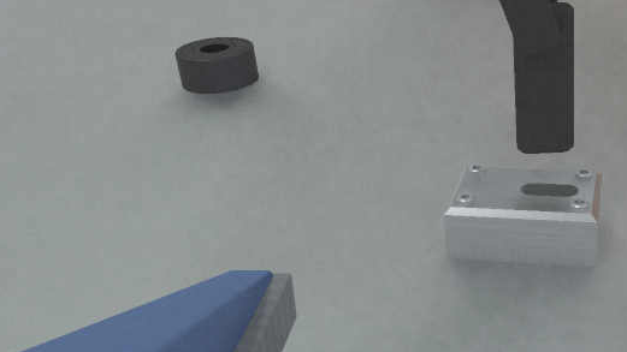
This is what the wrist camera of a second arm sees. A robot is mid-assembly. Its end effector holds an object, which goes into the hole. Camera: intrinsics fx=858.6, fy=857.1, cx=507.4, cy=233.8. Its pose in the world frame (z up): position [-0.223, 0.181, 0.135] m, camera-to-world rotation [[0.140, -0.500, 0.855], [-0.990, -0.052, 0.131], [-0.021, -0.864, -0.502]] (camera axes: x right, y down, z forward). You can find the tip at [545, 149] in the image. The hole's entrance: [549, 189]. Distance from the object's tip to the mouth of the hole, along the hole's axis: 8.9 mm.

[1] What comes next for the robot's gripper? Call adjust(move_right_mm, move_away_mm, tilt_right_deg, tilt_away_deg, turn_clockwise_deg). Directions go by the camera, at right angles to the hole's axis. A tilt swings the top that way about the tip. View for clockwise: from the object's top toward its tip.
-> adjust(1.3, -9.6, 1, -1, 10)

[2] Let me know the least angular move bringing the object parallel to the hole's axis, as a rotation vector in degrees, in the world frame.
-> [1, -1, 0]

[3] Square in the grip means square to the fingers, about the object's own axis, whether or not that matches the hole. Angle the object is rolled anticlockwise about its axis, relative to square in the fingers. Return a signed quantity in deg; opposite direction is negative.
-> 10.0

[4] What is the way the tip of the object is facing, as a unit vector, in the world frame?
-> [-0.01, -0.02, -1.00]

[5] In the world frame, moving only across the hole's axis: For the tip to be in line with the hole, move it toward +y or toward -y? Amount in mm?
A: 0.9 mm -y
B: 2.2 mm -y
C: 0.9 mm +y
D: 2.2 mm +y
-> B

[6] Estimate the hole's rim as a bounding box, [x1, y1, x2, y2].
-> [520, 183, 578, 196]

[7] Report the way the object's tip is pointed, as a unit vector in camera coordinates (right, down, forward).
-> [0.04, 0.87, 0.49]

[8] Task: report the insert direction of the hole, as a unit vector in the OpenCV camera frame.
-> [0.02, 0.86, 0.50]

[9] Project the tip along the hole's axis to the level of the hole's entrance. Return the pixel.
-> [545, 175]
